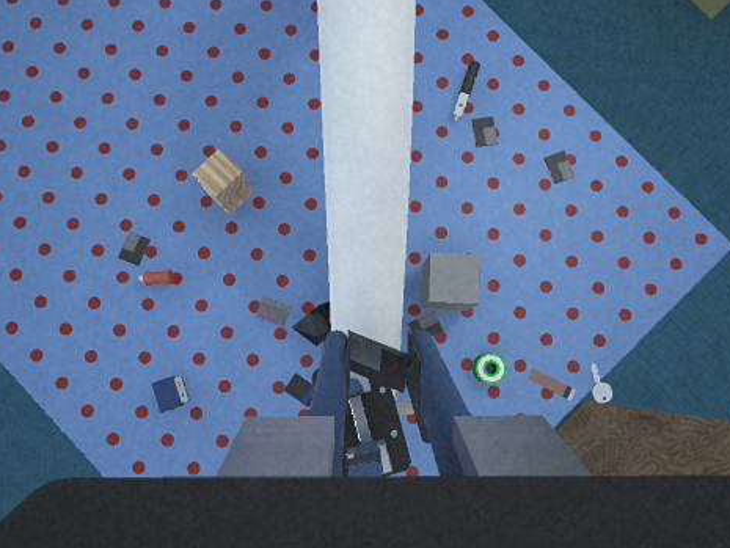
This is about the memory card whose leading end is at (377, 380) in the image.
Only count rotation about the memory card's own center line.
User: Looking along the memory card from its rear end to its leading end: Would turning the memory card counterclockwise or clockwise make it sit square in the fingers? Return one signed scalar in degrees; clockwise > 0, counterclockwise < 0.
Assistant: -25
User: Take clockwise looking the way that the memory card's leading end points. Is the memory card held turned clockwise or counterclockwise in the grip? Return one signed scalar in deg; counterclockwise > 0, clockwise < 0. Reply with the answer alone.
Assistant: -25
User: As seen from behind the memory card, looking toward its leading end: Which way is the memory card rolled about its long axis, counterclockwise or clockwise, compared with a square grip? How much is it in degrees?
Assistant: clockwise, 25 degrees
